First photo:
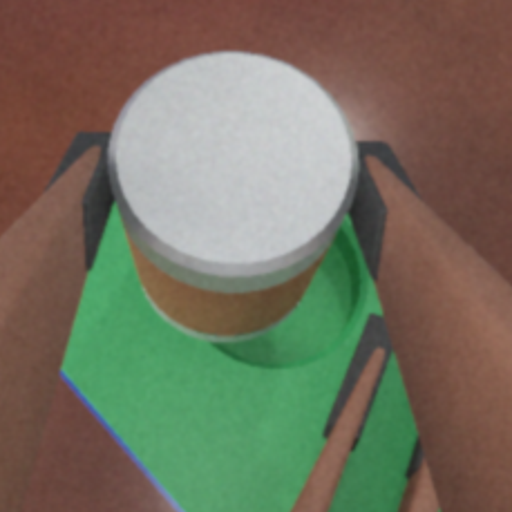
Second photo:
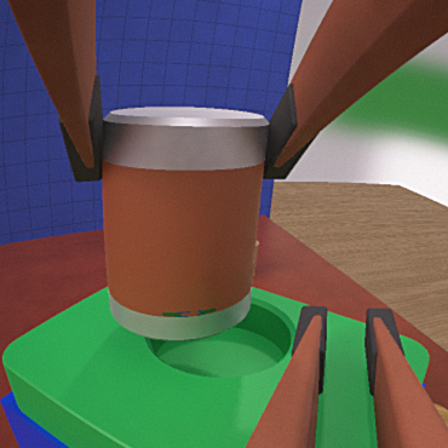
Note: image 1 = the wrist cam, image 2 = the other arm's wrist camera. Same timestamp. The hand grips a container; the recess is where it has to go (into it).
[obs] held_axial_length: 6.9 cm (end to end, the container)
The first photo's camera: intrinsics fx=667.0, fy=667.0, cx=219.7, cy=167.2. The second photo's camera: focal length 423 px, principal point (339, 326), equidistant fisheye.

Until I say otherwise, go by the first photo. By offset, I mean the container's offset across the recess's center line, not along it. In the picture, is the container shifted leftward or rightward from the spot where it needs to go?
It's shifted leftward.
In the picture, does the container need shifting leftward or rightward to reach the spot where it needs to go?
It needs shifting rightward.
